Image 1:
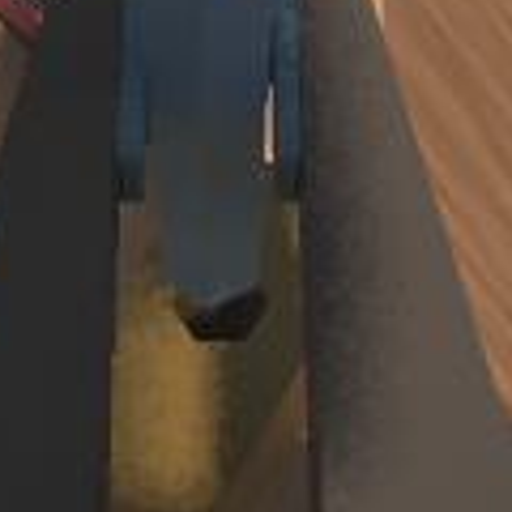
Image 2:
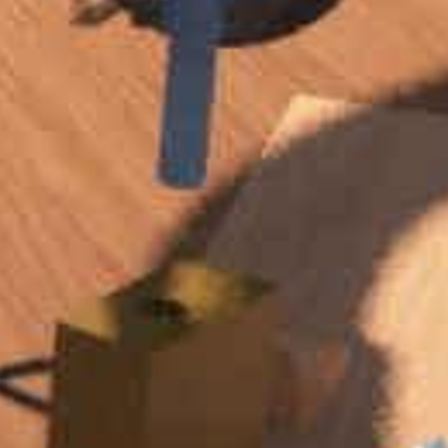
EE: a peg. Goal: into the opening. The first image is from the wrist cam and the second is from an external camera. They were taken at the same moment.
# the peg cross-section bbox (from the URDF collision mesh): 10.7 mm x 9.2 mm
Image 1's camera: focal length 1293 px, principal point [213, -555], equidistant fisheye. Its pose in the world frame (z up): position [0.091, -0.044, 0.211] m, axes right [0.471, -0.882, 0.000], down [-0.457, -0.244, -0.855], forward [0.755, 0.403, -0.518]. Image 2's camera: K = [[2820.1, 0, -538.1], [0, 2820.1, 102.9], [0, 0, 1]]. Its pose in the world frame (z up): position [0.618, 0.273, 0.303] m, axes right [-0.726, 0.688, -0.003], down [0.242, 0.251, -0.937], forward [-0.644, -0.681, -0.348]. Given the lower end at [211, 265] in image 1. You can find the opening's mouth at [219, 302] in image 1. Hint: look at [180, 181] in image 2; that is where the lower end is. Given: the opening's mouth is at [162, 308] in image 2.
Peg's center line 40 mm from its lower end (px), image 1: [209, 52]
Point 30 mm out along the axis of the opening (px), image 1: [220, 202]
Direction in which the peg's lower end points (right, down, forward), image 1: [0.00, 0.88, 0.48]
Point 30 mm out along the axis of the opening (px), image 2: [174, 175]
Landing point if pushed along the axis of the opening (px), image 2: [169, 298]
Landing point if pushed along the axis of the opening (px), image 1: [211, 346]
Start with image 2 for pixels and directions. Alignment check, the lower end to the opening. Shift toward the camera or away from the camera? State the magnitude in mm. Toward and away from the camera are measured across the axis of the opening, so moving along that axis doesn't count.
Toward, 6 mm
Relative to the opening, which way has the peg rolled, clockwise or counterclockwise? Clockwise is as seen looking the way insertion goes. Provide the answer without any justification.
Counterclockwise
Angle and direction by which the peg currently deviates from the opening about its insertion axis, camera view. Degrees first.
23.6° counterclockwise
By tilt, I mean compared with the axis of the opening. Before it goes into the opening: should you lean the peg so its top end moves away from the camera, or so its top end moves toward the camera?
away
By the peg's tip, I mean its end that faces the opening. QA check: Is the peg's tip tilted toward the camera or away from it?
The tip is tilted 2.3° away from the camera.
